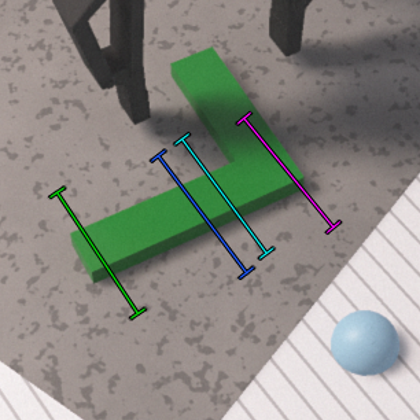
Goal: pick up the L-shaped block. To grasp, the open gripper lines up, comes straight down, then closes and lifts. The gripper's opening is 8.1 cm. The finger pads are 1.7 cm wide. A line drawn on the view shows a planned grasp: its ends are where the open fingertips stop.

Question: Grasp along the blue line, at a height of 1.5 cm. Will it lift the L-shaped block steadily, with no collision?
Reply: No.
